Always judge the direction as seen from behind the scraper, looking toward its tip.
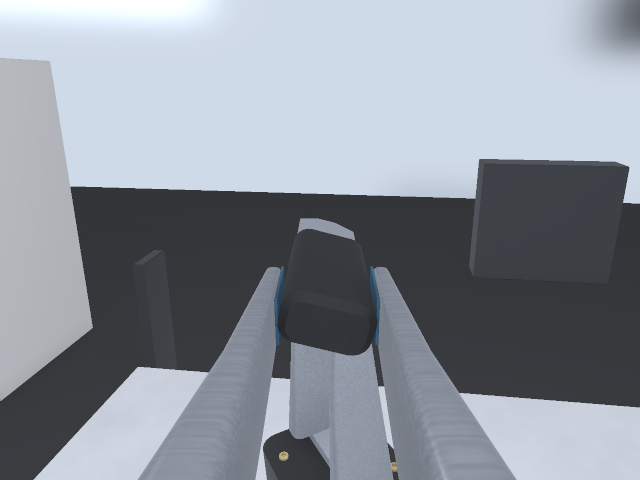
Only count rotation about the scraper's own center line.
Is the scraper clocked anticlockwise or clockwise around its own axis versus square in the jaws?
clockwise
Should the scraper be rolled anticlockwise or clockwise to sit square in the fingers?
anticlockwise
